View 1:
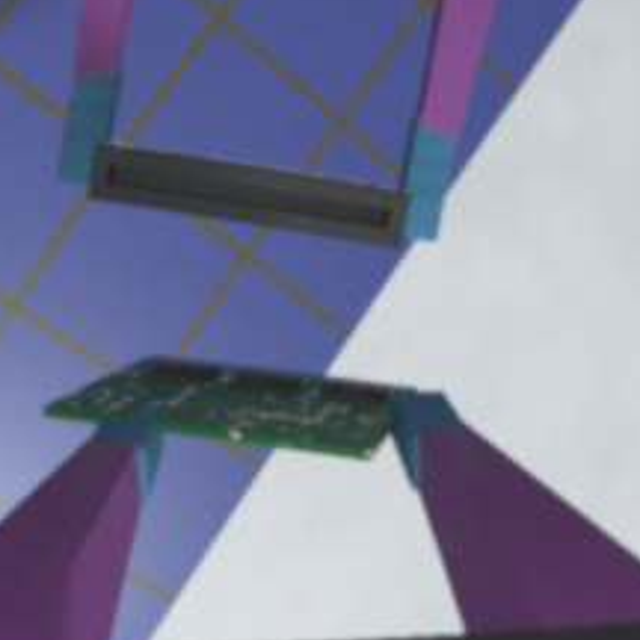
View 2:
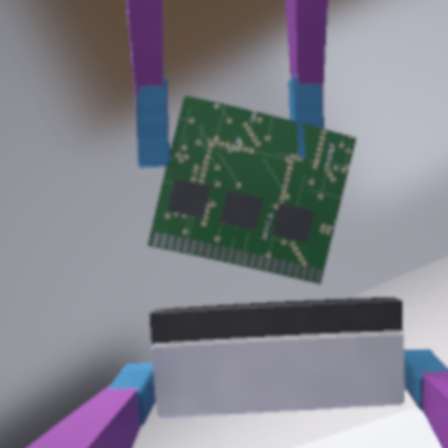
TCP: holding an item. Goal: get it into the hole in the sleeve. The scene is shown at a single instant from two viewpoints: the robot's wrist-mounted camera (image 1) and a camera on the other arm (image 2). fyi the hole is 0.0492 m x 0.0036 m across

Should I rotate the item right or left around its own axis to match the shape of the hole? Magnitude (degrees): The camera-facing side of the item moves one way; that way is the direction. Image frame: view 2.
5.8 degrees left
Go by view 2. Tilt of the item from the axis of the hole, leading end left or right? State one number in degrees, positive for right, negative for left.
-16.1
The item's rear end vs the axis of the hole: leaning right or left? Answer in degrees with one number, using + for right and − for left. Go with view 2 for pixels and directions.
16.1
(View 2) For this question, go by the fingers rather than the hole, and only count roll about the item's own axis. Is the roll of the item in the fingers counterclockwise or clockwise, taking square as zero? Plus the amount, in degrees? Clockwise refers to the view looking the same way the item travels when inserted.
6.2 degrees clockwise
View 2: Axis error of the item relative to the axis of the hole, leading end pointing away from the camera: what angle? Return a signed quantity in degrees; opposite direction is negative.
-1.1
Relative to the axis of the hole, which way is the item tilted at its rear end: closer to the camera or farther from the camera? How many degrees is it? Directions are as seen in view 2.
1.1 degrees farther
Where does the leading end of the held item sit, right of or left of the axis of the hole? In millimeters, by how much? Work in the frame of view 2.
9.4 mm left
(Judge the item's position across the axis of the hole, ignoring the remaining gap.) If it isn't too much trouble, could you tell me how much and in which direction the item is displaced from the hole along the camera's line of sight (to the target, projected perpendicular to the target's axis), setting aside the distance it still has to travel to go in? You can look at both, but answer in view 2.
29.1 mm away from the camera
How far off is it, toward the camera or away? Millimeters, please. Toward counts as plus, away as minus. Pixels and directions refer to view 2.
-29.1 mm
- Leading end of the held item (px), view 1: (280, 374)
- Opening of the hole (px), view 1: (248, 195)
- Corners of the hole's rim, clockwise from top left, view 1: (110, 163), (390, 209), (386, 229), (107, 184)
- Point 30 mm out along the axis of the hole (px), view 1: (245, 205)
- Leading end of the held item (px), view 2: (234, 265)
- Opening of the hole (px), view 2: (275, 302)
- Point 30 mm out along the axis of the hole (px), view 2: (269, 169)
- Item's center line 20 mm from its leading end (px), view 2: (252, 191)
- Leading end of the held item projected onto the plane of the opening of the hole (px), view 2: (236, 297)
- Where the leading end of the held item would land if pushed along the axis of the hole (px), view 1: (279, 364)
